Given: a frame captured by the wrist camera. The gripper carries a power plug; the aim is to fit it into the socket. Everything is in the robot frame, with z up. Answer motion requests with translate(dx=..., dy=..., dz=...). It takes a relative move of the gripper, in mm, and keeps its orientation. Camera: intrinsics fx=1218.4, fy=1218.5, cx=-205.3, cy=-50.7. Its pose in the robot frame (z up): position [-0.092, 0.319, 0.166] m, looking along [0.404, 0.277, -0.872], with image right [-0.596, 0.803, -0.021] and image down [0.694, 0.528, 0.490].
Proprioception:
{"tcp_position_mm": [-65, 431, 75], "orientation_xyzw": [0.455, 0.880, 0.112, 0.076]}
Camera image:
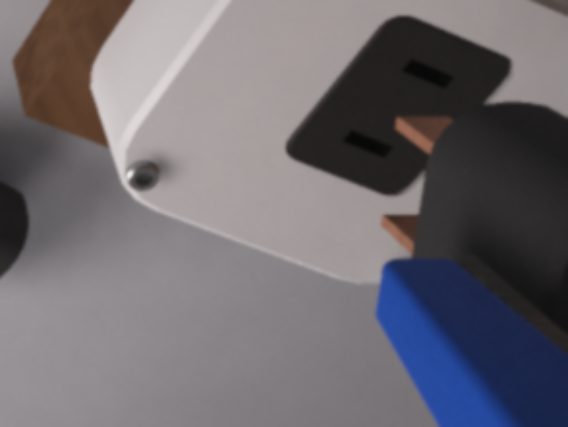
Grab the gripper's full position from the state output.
[-65, 431, 75]
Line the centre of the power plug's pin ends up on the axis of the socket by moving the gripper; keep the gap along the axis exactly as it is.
translate(dx=-1, dy=5, dz=0)
